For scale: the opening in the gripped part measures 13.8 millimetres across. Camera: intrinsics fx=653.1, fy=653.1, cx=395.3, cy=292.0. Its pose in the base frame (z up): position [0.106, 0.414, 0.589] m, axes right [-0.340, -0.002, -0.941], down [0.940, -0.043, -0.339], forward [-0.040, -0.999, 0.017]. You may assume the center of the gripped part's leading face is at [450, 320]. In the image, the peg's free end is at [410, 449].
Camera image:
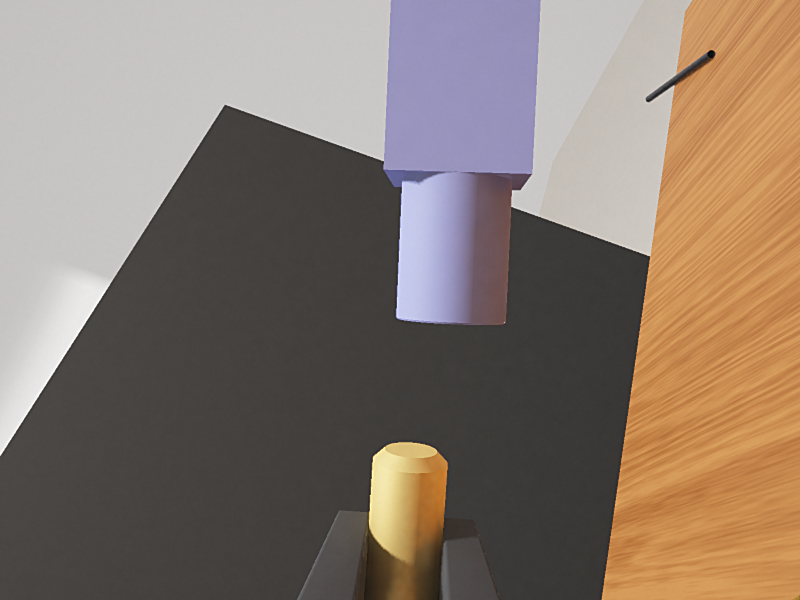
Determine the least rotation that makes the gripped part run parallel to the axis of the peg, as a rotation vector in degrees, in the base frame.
[-1, -1, -2]

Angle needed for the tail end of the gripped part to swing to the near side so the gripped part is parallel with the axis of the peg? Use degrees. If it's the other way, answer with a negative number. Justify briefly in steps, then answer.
If it were straight, the gripped part would be seen about 85° from end-on
It's seen about 87° from end-on
Its tail end leans 87 - 85 = 2° to the far side, so its leading end points to the near side
Answer: 2

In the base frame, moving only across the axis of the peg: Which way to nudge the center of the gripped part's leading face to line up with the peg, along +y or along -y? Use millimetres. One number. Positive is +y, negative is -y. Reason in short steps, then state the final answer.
Move right ≈ -5.5 mm, along [-0.27, 0.06, -0.96]
Move to the far side ≈ 4.6 mm, along [-0.11, -0.99, -0.03]
y: -5.5 × 0.06 + 4.6 × -0.99 = -4.9 mm
Answer: -4.9

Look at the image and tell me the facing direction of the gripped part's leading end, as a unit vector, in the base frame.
[0.95, -0.06, -0.30]

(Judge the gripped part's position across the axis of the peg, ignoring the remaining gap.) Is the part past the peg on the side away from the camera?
No

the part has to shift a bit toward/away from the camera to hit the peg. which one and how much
away, 4.6 mm

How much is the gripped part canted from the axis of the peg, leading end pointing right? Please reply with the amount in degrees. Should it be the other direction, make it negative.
1

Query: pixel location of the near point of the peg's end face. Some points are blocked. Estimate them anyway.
[409, 457]

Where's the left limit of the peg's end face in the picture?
[384, 447]

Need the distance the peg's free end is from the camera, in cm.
12.1 cm

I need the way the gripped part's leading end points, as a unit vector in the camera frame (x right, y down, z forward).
[-0.04, 1.00, 0.02]

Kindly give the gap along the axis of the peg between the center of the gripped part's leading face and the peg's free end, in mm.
24.1

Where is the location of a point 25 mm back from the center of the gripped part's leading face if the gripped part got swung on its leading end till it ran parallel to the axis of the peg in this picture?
[460, 173]

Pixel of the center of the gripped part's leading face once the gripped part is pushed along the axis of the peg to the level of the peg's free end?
[441, 460]
